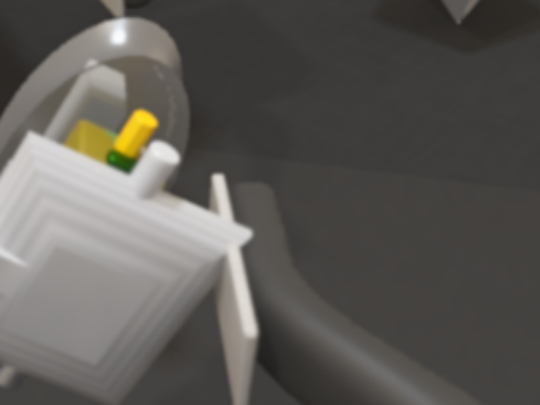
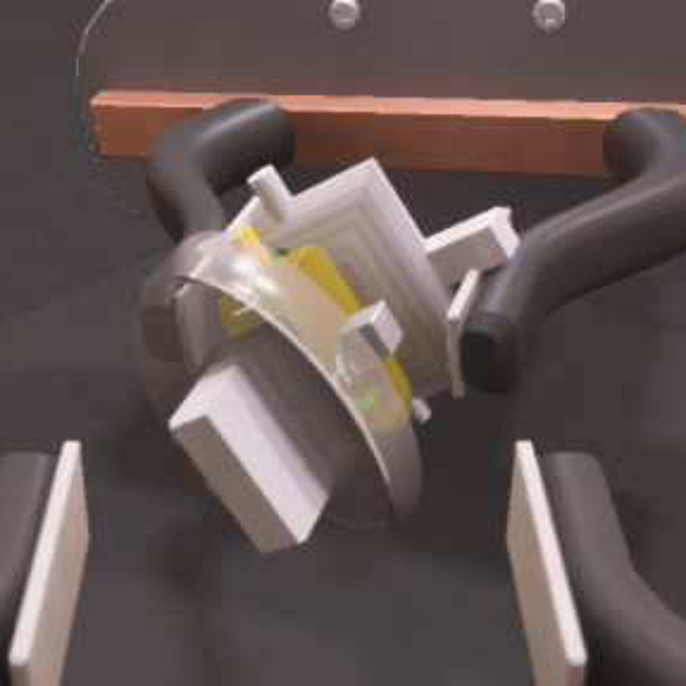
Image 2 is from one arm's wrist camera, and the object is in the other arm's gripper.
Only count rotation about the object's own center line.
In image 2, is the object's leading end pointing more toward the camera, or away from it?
toward

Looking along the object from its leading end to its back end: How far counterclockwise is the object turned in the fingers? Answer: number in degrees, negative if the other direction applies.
28.1

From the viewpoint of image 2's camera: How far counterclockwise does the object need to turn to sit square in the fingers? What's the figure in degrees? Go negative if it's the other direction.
-28.1
